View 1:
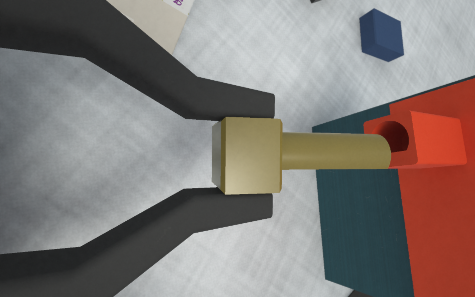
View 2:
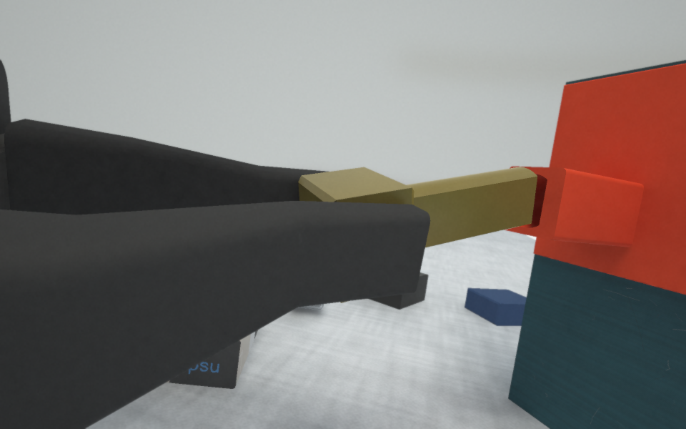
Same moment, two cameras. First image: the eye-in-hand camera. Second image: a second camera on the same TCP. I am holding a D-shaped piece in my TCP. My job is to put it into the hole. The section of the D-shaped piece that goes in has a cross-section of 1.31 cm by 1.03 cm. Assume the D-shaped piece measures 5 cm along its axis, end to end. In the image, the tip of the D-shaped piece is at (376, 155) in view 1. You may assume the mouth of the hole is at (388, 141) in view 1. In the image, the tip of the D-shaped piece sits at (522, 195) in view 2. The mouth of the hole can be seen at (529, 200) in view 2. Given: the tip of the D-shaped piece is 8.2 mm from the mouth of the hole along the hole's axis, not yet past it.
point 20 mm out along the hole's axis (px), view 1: (345, 138)
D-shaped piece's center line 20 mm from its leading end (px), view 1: (317, 155)
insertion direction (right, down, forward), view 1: [0.89, 0.03, 0.46]
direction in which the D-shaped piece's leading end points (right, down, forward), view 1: [0.98, 0.01, 0.22]
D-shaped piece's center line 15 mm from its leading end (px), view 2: (469, 206)
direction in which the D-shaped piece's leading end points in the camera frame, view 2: [0.92, -0.16, 0.36]
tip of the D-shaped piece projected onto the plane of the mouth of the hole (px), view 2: (547, 199)
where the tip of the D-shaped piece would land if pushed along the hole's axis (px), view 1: (392, 155)
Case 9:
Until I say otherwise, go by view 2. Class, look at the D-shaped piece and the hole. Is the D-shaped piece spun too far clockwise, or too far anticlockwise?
clockwise
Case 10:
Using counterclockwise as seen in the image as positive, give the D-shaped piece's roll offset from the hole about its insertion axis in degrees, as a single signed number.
-9
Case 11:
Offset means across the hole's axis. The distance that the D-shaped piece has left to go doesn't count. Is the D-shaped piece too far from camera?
No
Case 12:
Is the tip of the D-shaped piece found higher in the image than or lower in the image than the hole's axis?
higher
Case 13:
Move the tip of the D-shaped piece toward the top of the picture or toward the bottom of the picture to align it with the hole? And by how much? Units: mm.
1.0 mm down
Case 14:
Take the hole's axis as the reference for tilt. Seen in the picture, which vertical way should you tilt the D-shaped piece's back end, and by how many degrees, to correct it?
Up, 15°
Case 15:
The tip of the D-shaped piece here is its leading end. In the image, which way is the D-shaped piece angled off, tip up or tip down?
Tip up
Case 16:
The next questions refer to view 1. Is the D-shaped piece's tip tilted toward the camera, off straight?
Yes.
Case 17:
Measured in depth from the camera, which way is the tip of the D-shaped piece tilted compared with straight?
Toward the camera
